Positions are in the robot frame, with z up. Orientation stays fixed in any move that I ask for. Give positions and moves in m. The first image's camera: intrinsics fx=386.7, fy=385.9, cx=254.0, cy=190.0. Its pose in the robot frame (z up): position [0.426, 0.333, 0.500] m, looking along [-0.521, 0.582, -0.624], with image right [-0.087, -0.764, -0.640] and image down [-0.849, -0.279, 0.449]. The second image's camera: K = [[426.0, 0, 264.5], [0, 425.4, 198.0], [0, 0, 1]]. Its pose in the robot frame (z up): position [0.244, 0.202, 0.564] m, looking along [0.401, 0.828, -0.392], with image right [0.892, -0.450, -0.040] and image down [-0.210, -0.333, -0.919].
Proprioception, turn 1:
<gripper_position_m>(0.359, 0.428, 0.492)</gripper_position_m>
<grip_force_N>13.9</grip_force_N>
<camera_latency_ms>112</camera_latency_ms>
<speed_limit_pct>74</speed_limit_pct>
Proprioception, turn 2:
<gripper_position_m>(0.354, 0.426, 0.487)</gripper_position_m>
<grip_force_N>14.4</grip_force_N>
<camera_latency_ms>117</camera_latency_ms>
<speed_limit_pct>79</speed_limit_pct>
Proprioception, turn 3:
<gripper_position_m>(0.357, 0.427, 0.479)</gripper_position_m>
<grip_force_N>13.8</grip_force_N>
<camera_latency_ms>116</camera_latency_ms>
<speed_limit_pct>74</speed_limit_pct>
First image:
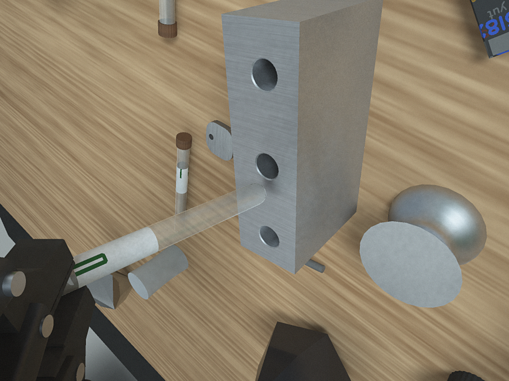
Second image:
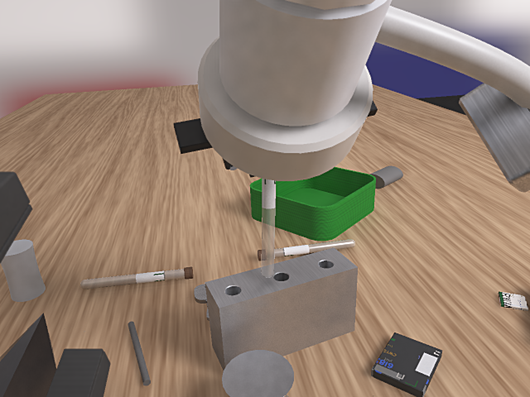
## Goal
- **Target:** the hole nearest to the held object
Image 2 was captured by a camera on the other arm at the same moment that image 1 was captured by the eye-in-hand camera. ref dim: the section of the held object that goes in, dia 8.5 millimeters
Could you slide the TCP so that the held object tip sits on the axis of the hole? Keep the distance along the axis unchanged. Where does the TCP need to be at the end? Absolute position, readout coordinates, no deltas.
(0.367, 0.426, 0.479)

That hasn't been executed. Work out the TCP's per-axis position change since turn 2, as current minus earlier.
(0.003, 0.001, -0.008)
